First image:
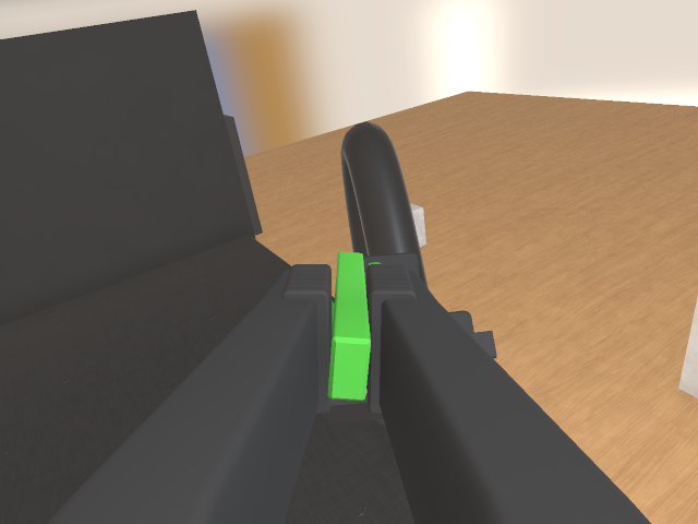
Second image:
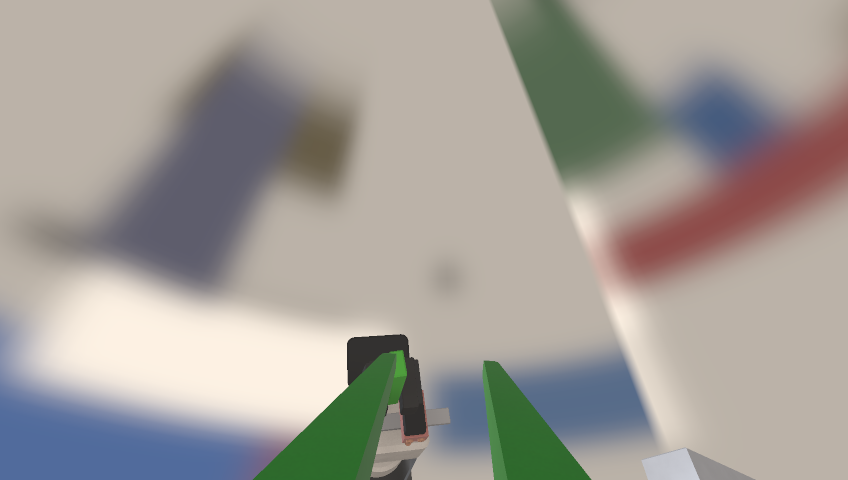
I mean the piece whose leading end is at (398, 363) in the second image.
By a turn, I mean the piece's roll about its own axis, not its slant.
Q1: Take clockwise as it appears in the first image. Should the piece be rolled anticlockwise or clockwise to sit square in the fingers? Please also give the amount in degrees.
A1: 4 degrees anticlockwise
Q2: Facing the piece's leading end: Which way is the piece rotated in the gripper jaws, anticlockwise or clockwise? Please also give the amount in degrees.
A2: 4 degrees anticlockwise
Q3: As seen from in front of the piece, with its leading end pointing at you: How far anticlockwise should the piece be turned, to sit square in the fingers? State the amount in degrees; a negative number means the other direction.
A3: -4
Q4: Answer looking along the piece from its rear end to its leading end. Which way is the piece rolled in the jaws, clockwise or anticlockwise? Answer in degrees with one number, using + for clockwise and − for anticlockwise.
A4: 4
